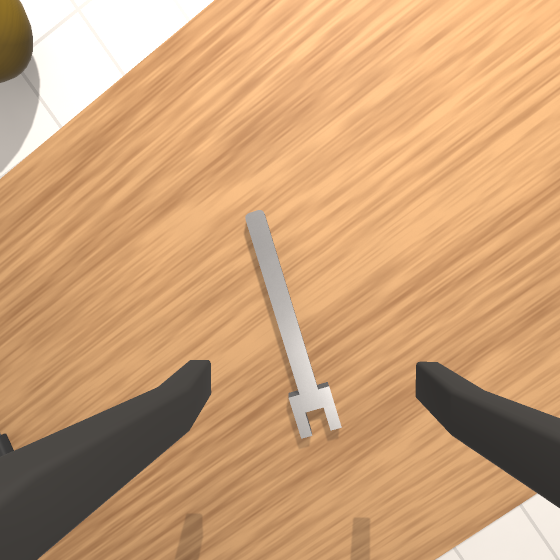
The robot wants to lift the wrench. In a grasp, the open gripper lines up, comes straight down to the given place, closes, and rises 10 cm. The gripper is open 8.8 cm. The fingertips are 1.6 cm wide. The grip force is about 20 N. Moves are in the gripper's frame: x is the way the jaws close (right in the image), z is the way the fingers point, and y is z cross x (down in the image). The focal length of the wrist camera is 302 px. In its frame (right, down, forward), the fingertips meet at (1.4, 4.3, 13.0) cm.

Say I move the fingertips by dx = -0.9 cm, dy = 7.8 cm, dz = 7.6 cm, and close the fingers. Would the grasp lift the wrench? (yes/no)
no

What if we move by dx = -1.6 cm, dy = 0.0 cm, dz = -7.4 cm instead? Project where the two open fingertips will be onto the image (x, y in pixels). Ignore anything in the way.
(26, 528) and (497, 540)

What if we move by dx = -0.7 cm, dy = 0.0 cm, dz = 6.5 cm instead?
(225, 339) and (362, 340)

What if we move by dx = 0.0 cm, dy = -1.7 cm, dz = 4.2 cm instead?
(229, 320) and (385, 320)

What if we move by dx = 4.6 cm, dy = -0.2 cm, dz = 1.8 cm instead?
(314, 360) and (497, 362)

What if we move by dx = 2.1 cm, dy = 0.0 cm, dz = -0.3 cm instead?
(257, 381) and (469, 383)

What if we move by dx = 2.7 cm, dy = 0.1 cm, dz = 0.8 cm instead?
(274, 373) and (469, 375)

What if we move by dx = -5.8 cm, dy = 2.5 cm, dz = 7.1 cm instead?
(154, 373) and (283, 374)
